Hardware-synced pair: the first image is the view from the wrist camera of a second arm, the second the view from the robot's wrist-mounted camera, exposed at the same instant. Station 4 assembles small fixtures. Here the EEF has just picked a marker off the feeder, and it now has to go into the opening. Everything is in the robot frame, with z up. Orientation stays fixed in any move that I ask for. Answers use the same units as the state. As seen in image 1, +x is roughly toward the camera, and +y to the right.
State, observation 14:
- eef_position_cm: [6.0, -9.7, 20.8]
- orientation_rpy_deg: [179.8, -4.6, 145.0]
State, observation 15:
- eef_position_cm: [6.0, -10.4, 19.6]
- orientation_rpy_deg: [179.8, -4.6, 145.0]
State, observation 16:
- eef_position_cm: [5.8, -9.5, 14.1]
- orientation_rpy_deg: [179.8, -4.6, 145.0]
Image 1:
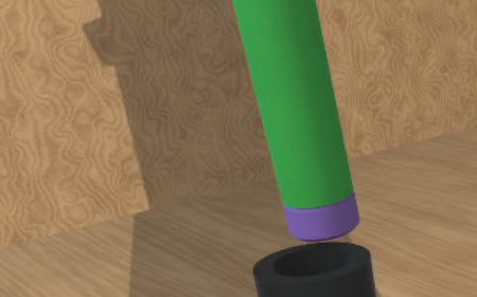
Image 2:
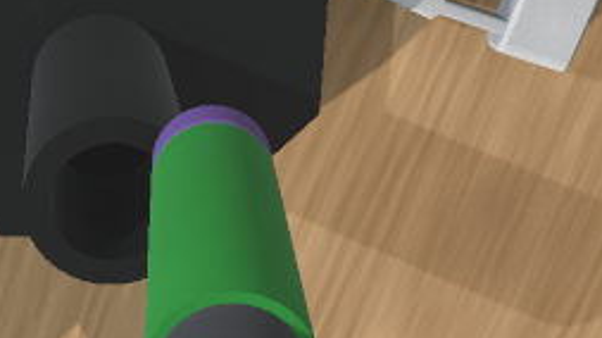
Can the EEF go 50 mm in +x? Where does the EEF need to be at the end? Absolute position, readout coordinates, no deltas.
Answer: [10.8, -9.5, 14.1]
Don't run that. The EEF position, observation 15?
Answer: [6.0, -10.4, 19.6]
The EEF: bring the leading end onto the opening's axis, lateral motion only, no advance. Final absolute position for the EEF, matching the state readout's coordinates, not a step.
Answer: [7.3, -9.7, 14.1]
